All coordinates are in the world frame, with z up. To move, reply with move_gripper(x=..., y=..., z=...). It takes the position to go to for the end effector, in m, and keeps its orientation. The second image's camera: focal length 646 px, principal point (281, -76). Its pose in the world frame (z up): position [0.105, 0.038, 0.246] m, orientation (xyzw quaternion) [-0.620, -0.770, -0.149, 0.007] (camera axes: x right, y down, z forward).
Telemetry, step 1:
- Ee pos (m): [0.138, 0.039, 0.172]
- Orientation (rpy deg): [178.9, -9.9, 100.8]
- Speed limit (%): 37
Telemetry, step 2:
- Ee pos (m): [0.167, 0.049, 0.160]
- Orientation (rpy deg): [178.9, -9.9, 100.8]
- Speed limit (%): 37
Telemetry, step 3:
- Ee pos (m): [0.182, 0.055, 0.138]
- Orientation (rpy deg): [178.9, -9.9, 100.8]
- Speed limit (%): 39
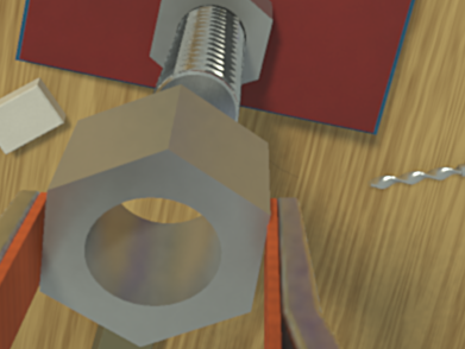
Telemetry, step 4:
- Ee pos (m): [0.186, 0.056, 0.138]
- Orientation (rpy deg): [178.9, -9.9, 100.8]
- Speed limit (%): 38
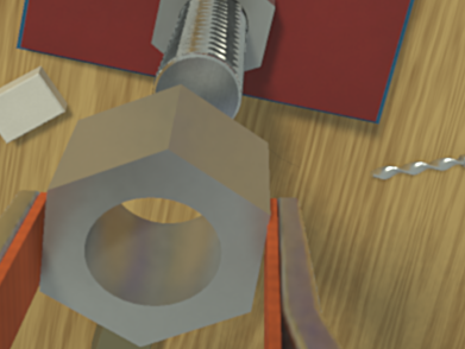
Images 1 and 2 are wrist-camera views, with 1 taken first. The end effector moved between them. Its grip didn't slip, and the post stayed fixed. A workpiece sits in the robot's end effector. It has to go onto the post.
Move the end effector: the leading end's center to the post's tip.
move_gripper(x=0.184, y=0.064, z=0.104)
